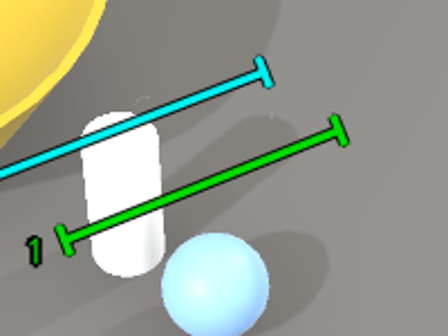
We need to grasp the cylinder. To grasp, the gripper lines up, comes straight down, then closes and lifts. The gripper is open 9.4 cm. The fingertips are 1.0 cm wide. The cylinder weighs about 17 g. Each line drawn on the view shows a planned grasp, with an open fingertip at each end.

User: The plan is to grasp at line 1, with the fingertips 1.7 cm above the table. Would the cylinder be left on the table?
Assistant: No
